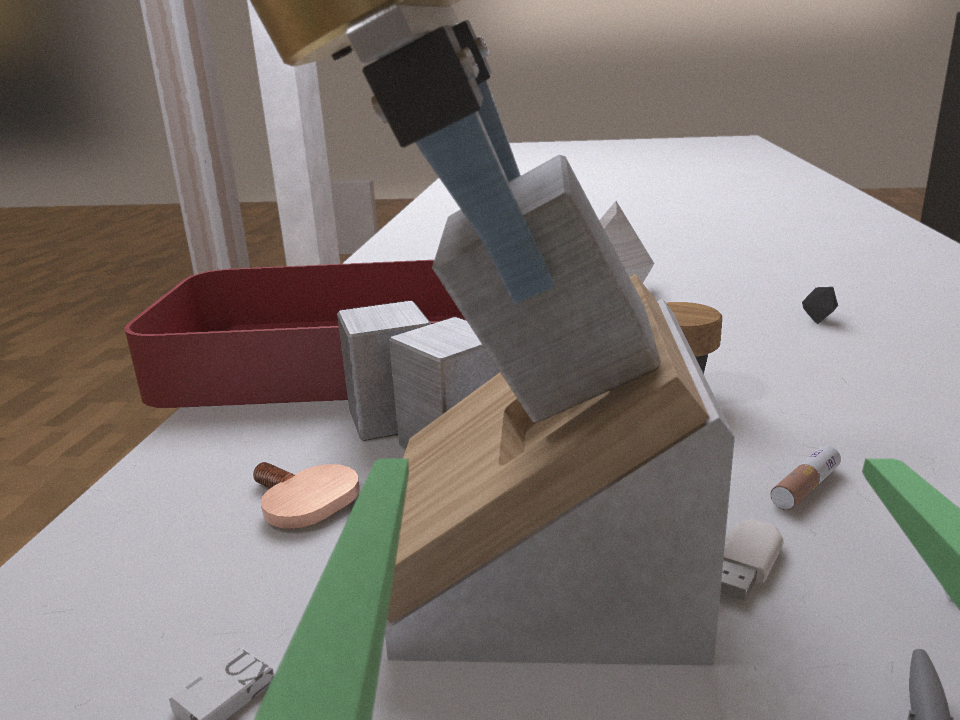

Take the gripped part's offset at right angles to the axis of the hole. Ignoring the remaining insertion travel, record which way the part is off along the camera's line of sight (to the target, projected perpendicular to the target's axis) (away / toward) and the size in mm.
Toward, 12.0 mm
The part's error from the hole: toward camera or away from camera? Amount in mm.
Toward camera, 12.0 mm.
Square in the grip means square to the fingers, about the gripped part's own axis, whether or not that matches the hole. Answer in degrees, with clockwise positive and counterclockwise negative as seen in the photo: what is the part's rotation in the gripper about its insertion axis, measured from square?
+3.4°
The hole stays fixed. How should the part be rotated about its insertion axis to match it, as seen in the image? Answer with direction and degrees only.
counterclockwise 3.3 degrees
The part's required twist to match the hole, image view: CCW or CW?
CCW
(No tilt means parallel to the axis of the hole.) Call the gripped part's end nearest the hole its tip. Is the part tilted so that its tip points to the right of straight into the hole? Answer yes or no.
no
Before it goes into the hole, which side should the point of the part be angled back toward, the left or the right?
It should be angled back toward the right.
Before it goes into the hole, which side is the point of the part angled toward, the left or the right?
It's angled toward the left.
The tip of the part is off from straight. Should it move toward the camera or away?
toward
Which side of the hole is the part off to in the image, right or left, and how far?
Right, 16.3 mm
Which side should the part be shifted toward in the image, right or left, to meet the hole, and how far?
Left, 16.3 mm
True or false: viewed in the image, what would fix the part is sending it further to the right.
False
